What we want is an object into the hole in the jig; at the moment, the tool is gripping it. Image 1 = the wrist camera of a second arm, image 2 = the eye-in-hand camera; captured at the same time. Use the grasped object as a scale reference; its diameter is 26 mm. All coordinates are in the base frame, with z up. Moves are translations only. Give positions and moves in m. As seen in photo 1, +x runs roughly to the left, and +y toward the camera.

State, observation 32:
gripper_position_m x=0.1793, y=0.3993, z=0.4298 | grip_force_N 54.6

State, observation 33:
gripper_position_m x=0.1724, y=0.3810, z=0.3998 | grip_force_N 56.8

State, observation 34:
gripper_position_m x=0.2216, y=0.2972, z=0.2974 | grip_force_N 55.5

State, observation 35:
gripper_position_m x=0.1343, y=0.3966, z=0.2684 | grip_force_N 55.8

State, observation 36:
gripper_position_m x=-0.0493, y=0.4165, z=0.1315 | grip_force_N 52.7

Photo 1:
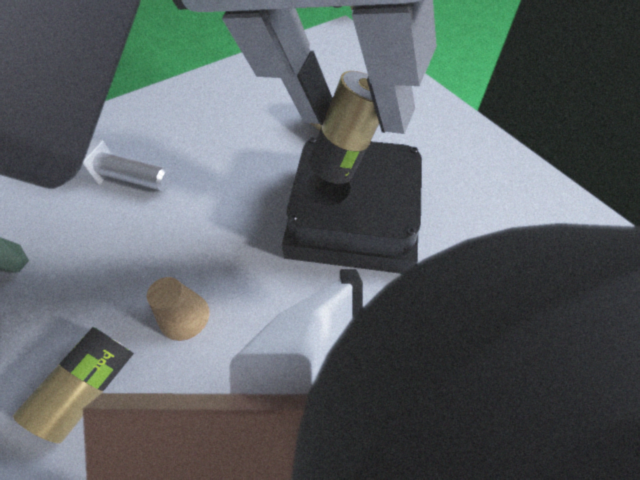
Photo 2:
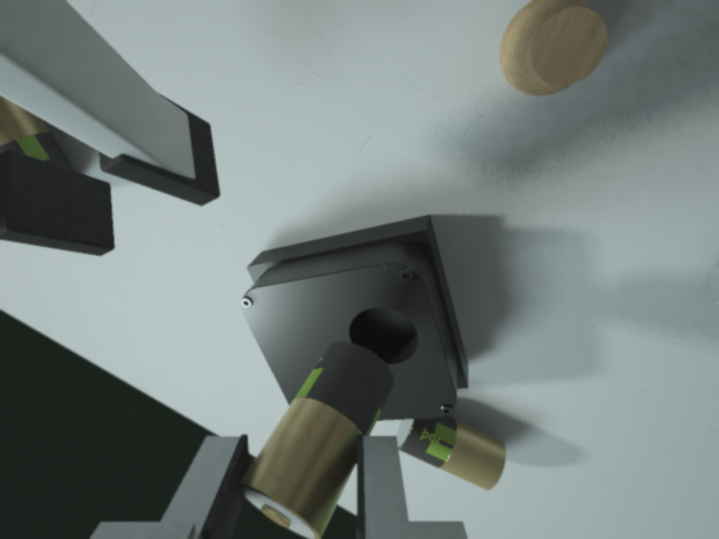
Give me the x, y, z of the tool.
x=-0.0493, y=0.4165, z=0.1315
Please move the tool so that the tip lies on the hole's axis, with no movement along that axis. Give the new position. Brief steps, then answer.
Now at x=-0.0493, y=0.4165, z=0.1315
Move by x=0.0026, y=-0.0050, z=0.0000
x: -0.0493 + 0.0026 = -0.0467
y: 0.4165 - 0.0050 = 0.4115
z: 0.1315 + 0.0000 = 0.1315
Answer: x=-0.0467, y=0.4115, z=0.1315
